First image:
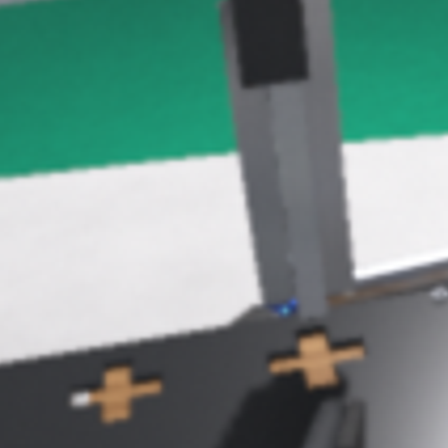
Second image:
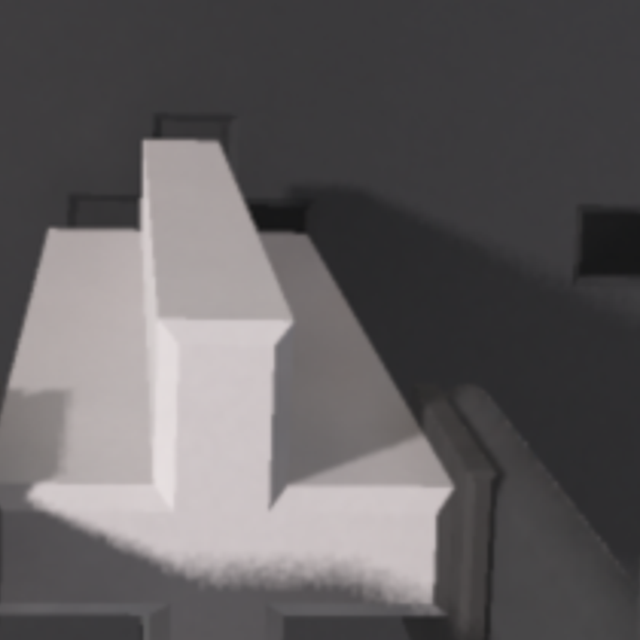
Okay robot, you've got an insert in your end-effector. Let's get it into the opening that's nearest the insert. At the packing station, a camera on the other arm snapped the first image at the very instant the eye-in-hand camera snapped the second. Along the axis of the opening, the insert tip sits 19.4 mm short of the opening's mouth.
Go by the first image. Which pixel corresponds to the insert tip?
(308, 294)

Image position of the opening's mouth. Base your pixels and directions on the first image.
(316, 354)

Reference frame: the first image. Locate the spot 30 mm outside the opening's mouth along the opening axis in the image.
(303, 267)

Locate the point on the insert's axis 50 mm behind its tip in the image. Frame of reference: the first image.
(287, 135)

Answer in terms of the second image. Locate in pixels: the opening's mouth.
(192, 238)

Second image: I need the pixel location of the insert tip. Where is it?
(177, 265)

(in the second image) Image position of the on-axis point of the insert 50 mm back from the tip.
(194, 385)

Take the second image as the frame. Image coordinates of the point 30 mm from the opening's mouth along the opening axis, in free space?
(203, 289)

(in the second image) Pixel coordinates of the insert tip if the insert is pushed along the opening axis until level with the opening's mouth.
(172, 234)

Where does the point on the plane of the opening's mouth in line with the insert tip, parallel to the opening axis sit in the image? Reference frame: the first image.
(316, 349)

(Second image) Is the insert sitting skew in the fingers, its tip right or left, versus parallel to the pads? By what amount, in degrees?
0°

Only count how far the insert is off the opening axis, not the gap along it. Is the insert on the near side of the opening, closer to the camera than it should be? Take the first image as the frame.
No
